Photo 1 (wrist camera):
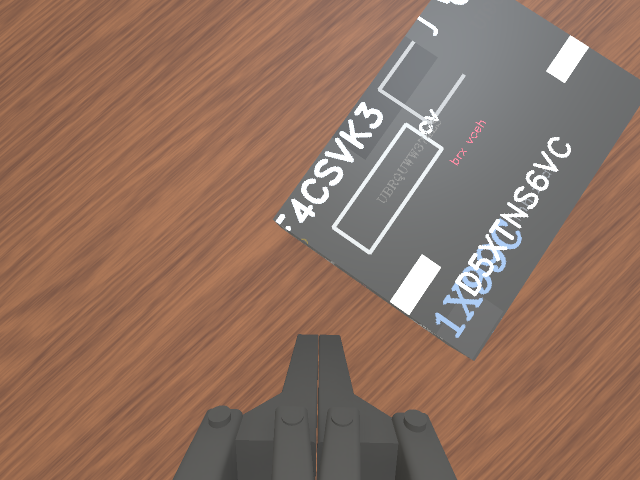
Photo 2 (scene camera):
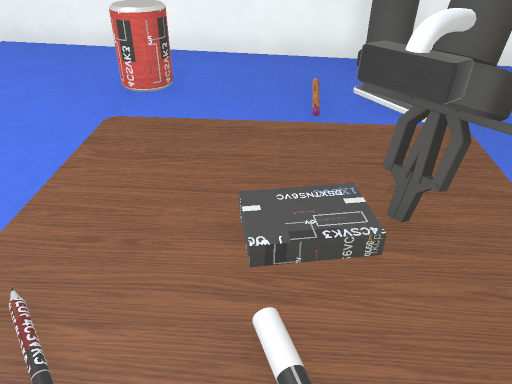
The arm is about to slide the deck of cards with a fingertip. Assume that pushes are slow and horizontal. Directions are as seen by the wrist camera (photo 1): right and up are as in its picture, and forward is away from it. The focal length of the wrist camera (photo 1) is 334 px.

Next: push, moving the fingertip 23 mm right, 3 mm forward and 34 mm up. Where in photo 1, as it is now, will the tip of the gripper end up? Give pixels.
[389, 246]

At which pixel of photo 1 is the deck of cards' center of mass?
[452, 162]

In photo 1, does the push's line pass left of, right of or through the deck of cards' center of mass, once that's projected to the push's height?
Through it

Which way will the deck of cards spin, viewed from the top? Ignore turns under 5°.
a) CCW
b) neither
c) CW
b
